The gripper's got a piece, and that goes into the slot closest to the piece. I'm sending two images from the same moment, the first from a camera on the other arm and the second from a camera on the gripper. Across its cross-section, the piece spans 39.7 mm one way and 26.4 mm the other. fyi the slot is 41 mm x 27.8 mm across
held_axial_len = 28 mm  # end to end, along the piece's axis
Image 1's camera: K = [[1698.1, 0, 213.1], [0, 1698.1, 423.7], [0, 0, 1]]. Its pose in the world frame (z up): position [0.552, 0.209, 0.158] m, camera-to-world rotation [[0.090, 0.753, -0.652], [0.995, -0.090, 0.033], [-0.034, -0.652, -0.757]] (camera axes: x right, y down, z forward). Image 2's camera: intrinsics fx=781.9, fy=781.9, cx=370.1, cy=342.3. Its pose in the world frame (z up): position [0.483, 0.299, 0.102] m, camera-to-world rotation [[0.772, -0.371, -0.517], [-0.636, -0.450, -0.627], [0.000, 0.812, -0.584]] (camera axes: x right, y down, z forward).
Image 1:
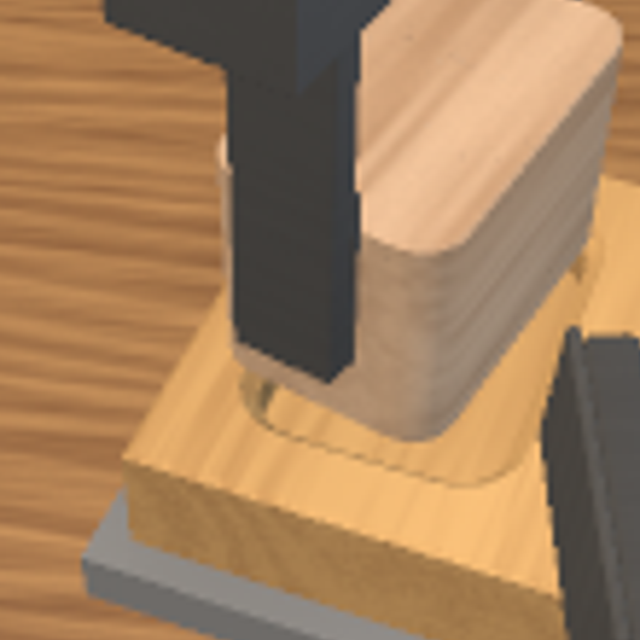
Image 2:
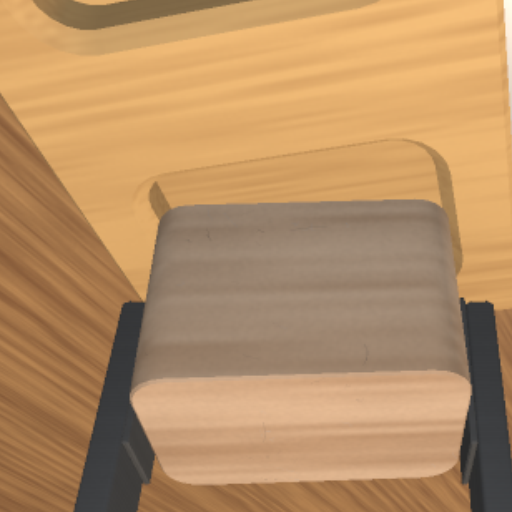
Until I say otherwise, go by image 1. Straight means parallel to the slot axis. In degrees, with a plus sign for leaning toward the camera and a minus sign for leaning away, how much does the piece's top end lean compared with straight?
+2°
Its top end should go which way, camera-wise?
Away from the camera.
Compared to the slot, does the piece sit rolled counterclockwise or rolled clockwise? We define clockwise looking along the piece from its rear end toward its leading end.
Clockwise
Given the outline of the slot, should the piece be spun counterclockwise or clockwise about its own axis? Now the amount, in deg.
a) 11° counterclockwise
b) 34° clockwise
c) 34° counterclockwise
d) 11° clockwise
a
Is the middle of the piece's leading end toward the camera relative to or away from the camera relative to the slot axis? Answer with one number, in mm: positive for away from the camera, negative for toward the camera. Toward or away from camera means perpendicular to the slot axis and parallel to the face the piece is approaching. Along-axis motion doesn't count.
0.1
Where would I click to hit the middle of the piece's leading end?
[413, 286]
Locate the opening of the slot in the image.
[428, 314]
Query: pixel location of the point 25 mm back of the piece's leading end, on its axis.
[424, 111]
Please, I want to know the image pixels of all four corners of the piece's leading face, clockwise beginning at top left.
[400, 140], [604, 221], [428, 459], [212, 355]
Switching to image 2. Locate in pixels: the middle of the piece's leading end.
[308, 266]
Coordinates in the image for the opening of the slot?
[304, 238]
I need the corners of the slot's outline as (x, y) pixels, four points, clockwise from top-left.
[132, 189], [430, 144], [453, 281], [205, 312]
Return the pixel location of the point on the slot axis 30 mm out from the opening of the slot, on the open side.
[292, 415]
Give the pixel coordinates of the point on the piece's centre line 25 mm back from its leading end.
[306, 414]
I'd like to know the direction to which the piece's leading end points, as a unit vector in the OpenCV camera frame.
[-0.04, -0.81, 0.59]
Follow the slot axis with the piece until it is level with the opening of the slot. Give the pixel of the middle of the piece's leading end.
[309, 247]
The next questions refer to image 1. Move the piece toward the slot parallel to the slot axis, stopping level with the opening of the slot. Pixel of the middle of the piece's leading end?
[411, 311]
